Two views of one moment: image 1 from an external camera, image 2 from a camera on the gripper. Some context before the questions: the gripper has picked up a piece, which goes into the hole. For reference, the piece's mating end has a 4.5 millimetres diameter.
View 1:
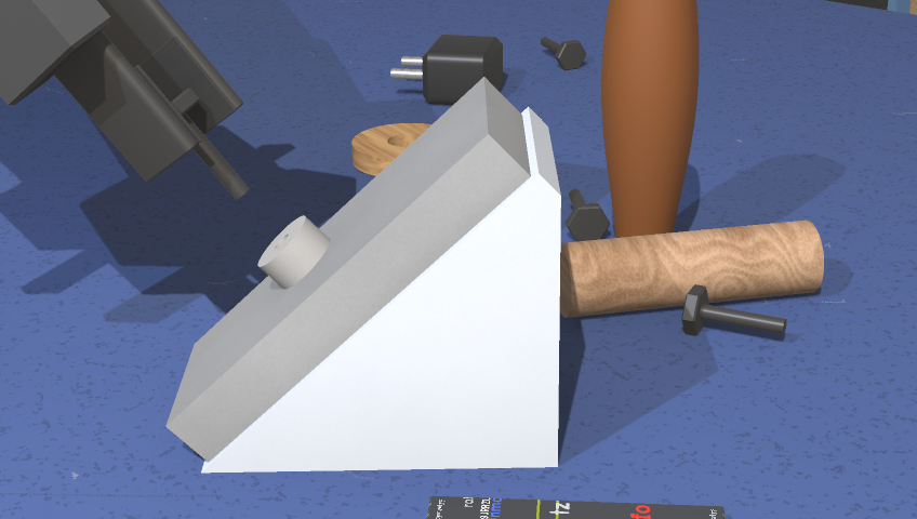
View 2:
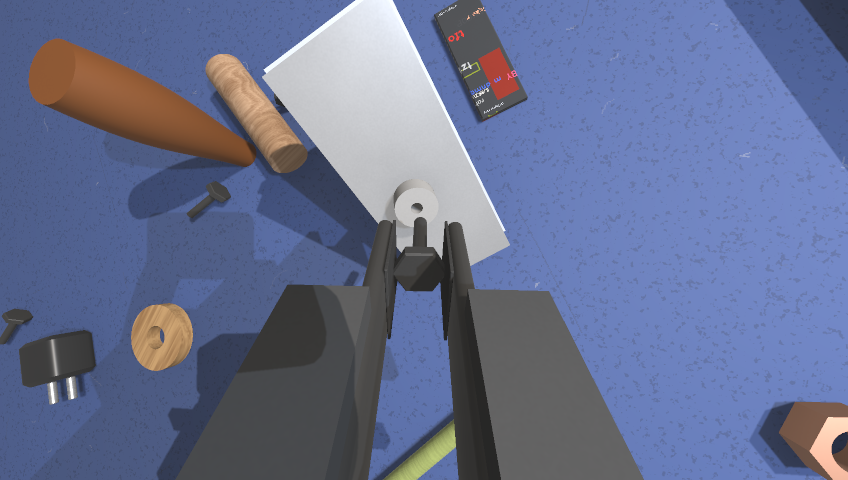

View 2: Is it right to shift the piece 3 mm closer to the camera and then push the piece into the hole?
Not yet. That move goes the wrong way. Swing the piece's rear end 8 degrees right and 3 degrees farther from the camera, pivoting on its tip. Shift the piece 3 mm farther from the camera. Then push it straight in.
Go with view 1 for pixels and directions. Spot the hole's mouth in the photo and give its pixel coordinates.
[281, 241]
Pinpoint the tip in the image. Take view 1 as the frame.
[242, 194]
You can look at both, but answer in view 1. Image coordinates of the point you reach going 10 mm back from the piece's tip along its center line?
[216, 163]
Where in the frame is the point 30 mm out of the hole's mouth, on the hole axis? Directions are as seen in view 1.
[194, 161]
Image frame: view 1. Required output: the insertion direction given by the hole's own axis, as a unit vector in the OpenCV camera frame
[0.69, 0.66, 0.29]
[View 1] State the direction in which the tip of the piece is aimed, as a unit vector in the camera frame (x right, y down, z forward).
[0.62, 0.76, 0.21]
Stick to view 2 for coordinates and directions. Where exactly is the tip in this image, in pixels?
[420, 222]
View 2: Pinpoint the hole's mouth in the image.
[416, 208]
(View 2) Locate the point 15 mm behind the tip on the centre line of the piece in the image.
[419, 246]
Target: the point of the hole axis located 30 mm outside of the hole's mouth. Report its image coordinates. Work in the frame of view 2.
[428, 252]
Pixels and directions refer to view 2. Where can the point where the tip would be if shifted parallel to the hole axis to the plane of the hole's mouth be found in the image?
[415, 202]
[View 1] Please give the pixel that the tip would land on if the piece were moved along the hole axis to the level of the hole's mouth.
[288, 235]
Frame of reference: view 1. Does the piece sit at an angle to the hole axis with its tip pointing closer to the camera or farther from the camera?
Closer
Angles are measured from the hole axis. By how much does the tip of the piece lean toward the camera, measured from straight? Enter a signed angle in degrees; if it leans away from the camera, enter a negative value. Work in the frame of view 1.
4°
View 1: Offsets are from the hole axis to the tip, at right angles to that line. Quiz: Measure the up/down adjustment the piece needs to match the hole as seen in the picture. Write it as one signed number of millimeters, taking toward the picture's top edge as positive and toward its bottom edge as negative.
-2 mm
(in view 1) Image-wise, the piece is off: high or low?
High
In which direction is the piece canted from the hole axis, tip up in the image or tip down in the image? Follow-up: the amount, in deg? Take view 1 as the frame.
7 degrees down
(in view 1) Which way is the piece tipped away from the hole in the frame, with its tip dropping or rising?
dropping
